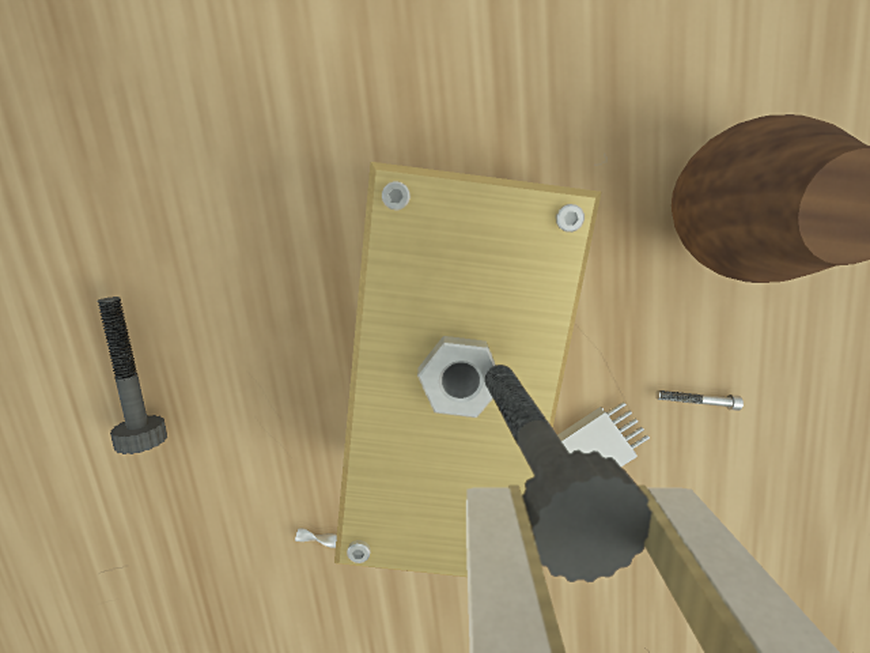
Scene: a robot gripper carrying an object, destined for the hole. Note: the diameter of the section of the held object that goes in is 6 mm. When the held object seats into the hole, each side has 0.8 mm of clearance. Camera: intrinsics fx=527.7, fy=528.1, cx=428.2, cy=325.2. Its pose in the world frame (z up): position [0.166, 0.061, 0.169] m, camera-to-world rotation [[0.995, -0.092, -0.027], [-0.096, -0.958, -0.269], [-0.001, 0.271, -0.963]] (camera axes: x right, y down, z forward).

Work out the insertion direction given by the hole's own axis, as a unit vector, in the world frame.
[0.00, 0.00, -1.00]

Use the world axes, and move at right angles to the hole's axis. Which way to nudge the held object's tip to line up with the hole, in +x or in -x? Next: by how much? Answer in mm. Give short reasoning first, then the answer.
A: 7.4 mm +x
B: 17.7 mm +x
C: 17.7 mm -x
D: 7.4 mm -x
Move right ≈ -7.4 mm, along [0.99, 0.16, 0.00]
Move away from the camera ≈ -0.6 mm, along [0.16, -0.99, 0.00]
x: -7.4 × 0.99 + -0.6 × 0.16 = -7.4 mm
Answer: D

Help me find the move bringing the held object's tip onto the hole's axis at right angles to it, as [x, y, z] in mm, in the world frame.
[-7.4, -0.6, 0.0]

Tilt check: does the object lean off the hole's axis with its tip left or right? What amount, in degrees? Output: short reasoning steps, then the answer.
Tip at [499, 378]
30 mm back along its center line: [551, 462]
If it were straight, that would be at [526, 457]
The difference has a component of 22.7 px right
At about 7.28 px/mm, that's 22.7 / 7.28 = 3.1 mm
Its back end leans asin(3.1 / 30) = 6° that way, so its tip points left
Answer: Left, 6°

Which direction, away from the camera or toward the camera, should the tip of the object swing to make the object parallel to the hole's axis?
Away

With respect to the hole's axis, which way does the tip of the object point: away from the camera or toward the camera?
Toward

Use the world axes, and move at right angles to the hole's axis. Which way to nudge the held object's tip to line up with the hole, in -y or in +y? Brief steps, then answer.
Move right ≈ -7.4 mm, along [0.99, 0.16, 0.00]
Move away from the camera ≈ -0.6 mm, along [0.16, -0.99, 0.00]
y: -7.4 × 0.16 + -0.6 × -0.99 = -0.6 mm
Answer: -y

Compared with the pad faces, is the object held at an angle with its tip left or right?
Left

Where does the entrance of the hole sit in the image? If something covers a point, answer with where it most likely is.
[460, 381]

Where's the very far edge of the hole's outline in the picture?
[465, 399]

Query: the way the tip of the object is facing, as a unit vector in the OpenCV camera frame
[-0.11, -0.30, 0.95]

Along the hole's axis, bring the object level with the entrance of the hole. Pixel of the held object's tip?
[498, 375]
